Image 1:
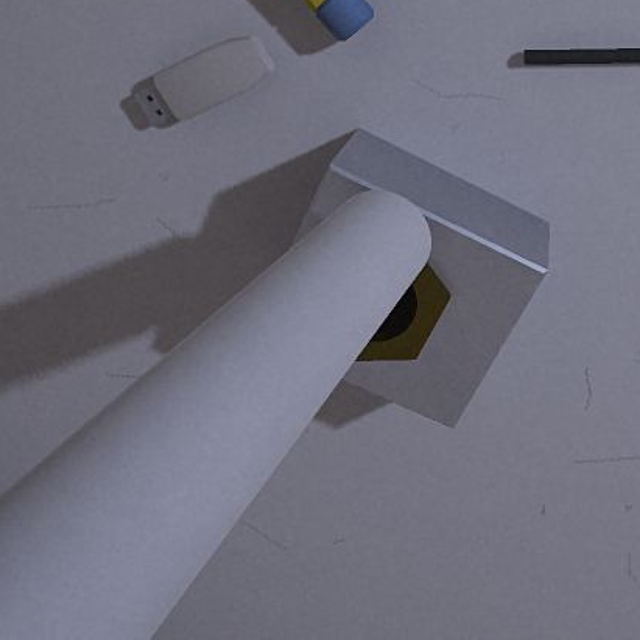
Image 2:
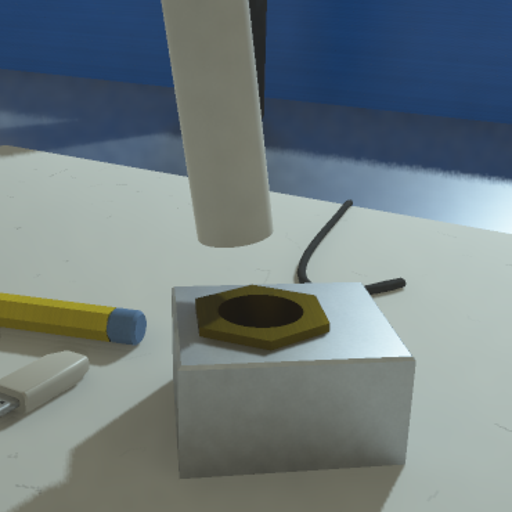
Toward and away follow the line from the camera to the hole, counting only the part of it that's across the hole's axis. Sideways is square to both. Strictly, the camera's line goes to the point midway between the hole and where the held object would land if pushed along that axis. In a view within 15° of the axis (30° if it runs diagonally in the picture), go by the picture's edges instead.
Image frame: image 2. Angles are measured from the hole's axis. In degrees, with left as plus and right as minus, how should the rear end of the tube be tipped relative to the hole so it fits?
-8°
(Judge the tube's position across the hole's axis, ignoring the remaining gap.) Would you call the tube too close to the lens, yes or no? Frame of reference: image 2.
No
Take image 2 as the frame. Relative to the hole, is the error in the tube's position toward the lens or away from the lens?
Away from the lens
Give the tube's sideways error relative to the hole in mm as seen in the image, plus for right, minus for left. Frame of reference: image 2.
-6.5 mm
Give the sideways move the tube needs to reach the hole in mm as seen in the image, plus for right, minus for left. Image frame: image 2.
+6.5 mm
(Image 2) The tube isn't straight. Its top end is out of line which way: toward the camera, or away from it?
toward
